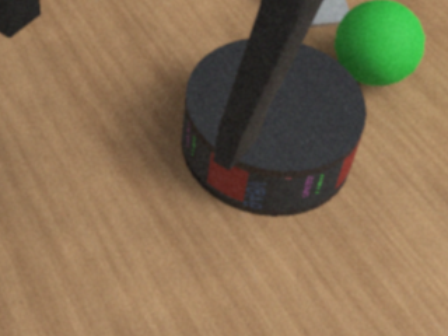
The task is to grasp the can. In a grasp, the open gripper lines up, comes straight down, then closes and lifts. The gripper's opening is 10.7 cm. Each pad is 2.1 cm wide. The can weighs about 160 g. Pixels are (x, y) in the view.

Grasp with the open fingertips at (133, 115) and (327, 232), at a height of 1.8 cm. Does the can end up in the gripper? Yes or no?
No
